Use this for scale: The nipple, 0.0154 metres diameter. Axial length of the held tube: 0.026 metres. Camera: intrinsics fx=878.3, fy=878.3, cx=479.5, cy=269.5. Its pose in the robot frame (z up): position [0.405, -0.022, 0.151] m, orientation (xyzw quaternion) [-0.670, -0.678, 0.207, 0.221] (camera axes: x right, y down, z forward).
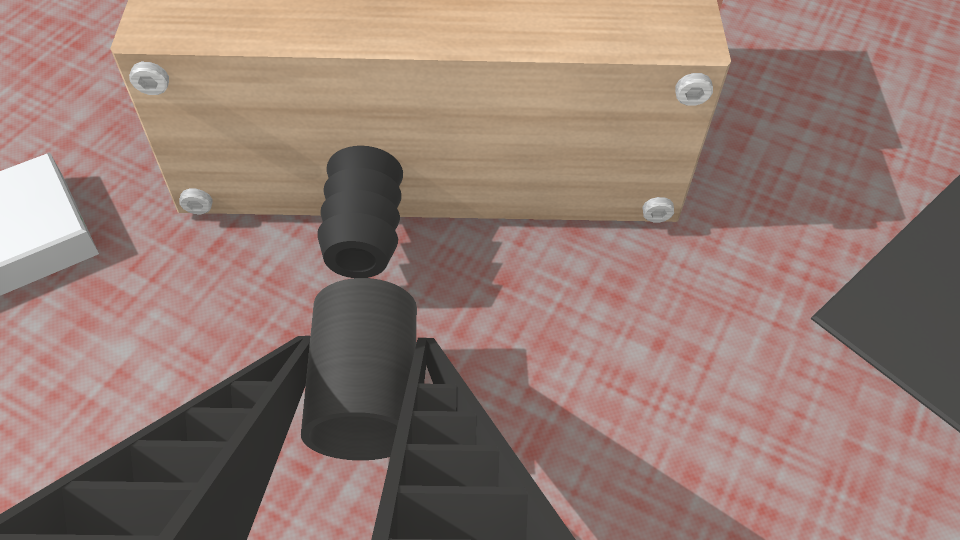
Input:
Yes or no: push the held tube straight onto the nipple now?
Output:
No. Move the held tube 2.7 mm left. Then slide it straight on.
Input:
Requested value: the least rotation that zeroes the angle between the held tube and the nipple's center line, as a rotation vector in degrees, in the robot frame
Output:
[0, 0, -2]
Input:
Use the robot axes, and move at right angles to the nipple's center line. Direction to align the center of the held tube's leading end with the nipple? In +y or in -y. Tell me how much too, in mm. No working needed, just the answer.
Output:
2.6 mm -y
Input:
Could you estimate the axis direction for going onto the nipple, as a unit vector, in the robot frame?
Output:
[-1.00, 0.00, 0.00]
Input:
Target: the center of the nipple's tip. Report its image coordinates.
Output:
(355, 260)
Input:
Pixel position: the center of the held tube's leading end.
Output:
(365, 306)
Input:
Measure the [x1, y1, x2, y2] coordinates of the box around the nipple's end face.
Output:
[323, 241, 387, 278]
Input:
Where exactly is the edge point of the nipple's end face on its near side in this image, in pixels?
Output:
(357, 241)
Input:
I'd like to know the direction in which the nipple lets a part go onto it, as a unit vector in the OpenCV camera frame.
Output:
[0.01, -0.82, 0.58]
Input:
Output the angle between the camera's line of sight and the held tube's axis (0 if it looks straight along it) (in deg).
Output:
57
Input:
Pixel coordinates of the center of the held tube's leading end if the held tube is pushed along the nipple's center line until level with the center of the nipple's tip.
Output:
(369, 262)
